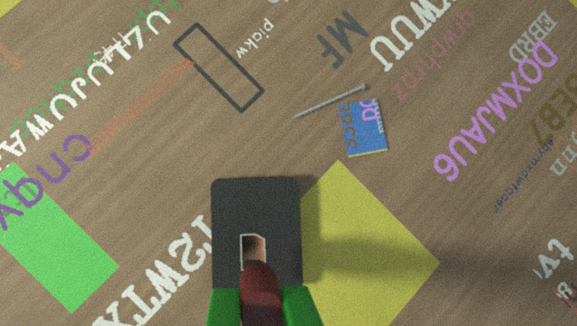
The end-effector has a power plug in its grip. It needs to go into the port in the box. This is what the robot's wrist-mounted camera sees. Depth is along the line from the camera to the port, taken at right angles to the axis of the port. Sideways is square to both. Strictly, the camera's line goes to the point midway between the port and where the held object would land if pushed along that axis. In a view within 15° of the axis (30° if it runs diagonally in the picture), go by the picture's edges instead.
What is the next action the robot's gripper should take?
Tilt the power plug's rear end 7.4° right and 6.7° toward the camera, pivoting on its tip. Move the power plug 3.3 mm right and 4.8 mm toward the camera. Then push it straight in.
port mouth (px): (253, 251)
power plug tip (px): (257, 276)
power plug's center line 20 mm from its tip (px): (260, 300)
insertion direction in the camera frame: [-0.11, 0.09, 0.99]
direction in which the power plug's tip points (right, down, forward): [-0.04, -0.07, 1.00]
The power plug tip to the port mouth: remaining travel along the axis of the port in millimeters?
Unclear from nearly end-on: roughly 14 to 34 mm. A side view would help.
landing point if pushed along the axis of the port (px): (251, 262)
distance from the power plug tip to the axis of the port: 5.8 mm
